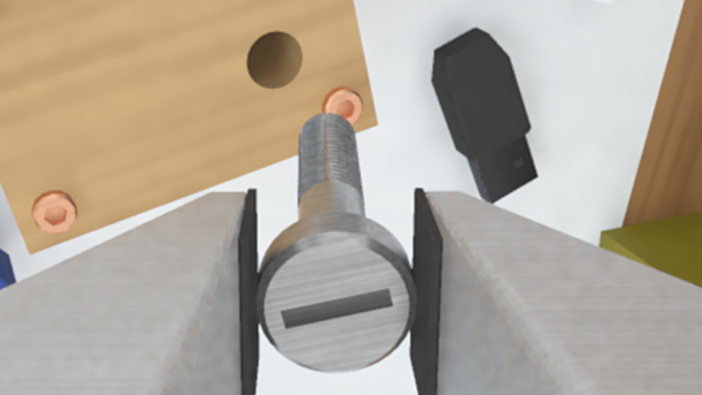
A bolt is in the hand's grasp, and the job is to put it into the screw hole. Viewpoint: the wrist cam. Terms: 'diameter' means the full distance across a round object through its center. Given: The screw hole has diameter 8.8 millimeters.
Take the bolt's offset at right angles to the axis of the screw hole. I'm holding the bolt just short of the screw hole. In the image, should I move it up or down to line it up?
up
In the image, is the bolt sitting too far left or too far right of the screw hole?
Right
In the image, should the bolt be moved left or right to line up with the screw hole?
Left
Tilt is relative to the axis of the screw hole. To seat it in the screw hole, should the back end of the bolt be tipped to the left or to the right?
right
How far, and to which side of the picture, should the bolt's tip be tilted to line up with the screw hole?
20.8° to the left
